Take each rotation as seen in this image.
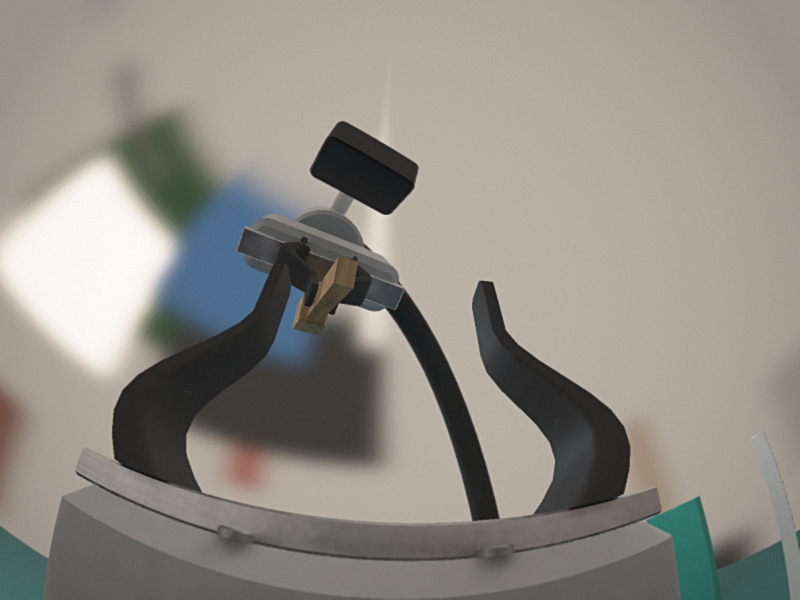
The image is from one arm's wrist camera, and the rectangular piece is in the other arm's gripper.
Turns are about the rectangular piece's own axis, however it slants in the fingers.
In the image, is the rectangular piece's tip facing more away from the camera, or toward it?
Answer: toward
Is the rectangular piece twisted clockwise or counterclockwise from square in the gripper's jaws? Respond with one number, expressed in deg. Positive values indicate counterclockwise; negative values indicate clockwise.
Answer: 5
